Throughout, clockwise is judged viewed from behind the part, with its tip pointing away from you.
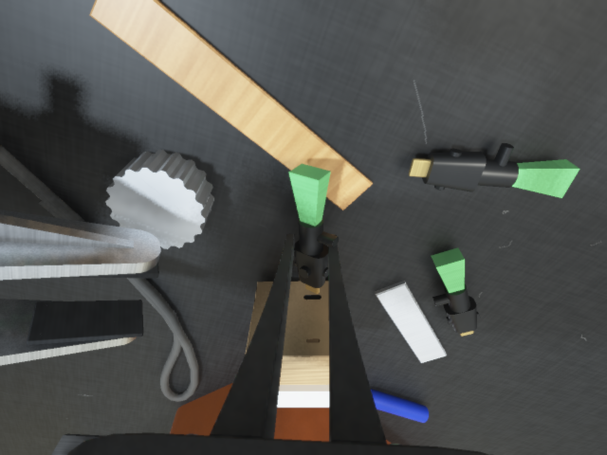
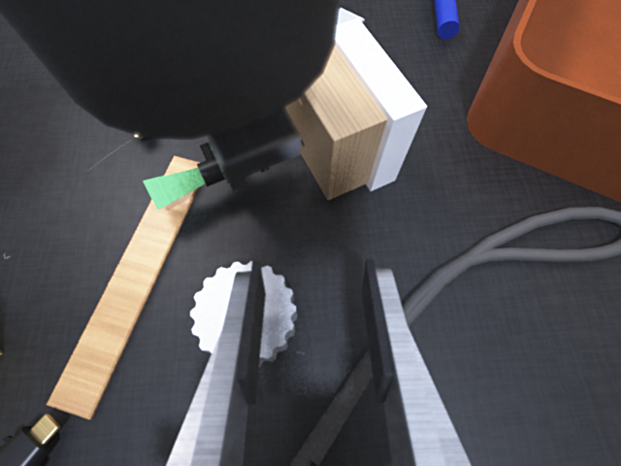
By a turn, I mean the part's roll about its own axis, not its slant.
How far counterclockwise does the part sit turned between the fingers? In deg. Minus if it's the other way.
-31
